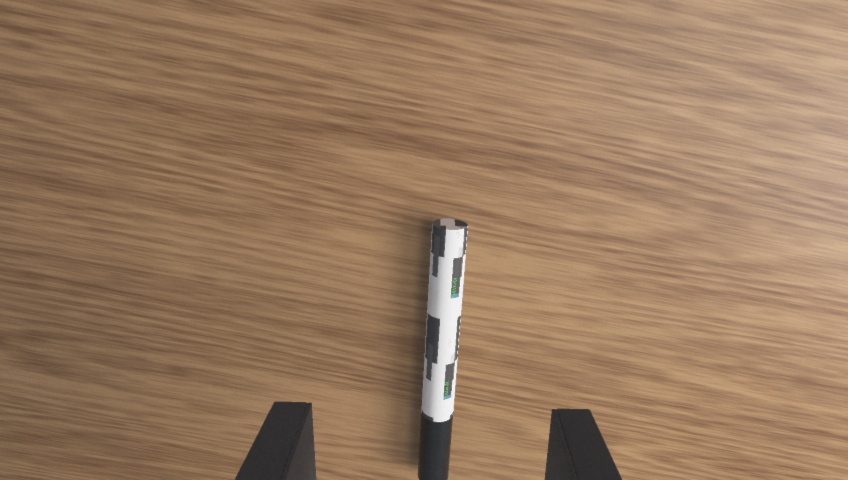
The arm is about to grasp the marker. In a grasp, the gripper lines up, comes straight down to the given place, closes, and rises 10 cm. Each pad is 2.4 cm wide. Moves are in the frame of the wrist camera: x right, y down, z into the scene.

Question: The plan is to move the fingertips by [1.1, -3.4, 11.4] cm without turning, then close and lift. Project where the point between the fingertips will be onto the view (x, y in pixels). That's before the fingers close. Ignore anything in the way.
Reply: [453, 278]

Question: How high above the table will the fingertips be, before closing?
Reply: 1.9 cm

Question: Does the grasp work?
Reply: No.
